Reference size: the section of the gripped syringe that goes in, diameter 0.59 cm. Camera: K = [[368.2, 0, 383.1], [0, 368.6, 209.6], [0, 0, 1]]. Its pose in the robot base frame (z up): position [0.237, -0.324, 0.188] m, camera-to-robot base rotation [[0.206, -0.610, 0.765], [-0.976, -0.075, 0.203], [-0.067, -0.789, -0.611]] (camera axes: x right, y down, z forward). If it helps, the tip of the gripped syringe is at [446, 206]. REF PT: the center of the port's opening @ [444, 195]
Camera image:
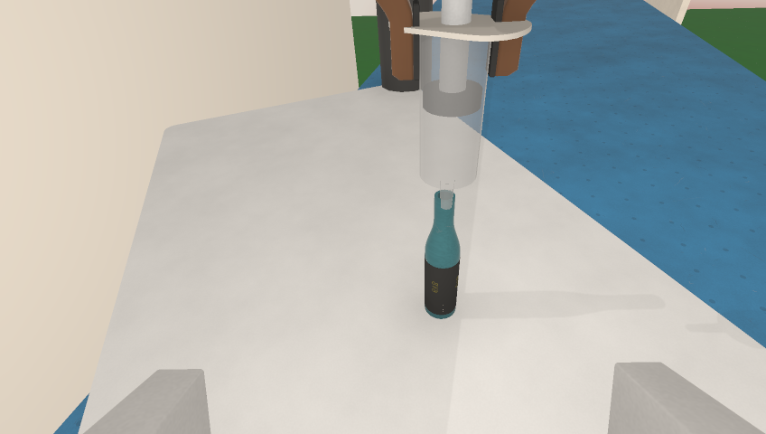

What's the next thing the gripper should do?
Shift the gripped syringe 0.8 mm to the left and 17.0 mm away from the viewer. Then slide it straight in.

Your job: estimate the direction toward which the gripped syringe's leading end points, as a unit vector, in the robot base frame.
[0.00, 0.00, -1.00]

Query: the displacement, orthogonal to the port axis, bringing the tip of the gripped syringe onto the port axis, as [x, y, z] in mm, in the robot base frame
[17.0, 1.7, 0.0]

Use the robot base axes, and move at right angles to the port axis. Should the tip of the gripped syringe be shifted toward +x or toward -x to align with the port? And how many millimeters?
+x, 17.0 mm

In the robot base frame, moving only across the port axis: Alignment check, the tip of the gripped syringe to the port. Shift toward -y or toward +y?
+y

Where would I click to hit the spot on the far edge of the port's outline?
[445, 191]

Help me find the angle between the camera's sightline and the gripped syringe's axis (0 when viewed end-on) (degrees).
53 degrees

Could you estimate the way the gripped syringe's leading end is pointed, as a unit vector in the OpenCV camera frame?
[0.06, 0.79, 0.61]

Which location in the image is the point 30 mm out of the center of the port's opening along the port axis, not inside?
[447, 138]

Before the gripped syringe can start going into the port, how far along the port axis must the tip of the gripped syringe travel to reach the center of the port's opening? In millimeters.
6.6 mm

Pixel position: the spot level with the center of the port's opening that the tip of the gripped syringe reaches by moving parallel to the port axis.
[445, 218]

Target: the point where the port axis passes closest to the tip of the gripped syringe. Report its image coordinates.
[445, 184]

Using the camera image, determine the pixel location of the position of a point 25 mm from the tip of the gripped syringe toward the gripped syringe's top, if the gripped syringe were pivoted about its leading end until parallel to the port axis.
[448, 155]

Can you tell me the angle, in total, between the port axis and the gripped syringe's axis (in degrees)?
0 degrees
